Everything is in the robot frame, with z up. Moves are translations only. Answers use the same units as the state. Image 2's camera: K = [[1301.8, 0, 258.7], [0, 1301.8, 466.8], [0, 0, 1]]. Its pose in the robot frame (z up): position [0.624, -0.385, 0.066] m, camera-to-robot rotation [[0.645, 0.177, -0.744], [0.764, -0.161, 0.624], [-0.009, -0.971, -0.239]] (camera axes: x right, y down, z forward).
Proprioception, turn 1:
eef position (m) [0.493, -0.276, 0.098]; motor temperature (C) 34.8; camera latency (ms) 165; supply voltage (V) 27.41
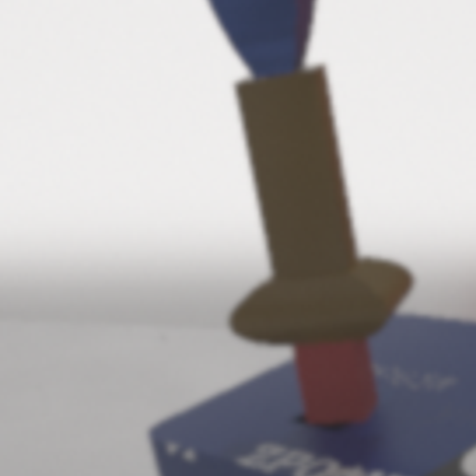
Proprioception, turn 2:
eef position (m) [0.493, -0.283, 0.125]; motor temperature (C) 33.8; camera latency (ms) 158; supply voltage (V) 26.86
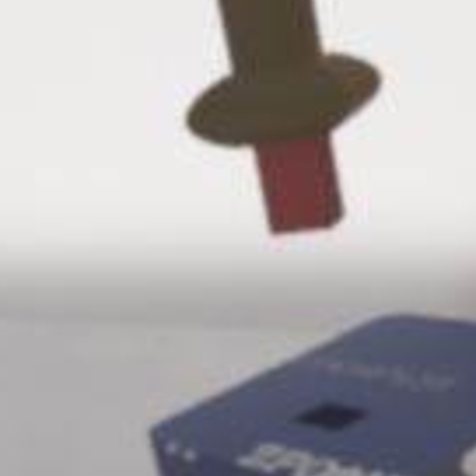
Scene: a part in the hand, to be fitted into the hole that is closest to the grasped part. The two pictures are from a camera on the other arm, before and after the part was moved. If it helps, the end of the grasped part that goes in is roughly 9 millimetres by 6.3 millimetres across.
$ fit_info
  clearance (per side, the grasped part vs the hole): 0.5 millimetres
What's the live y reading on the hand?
-0.283 m
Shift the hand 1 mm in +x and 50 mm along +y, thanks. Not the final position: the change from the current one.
[0.001, 0.050, 0.000]
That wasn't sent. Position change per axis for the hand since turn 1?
[0.000, -0.007, 0.027]
